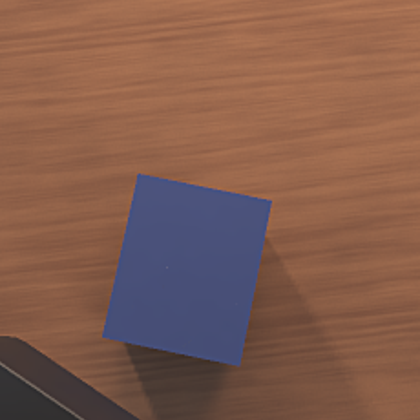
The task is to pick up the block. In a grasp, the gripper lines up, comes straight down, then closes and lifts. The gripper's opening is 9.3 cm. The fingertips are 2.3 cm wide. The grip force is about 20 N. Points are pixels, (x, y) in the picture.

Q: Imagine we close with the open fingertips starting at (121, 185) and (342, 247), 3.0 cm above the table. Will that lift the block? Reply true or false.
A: true
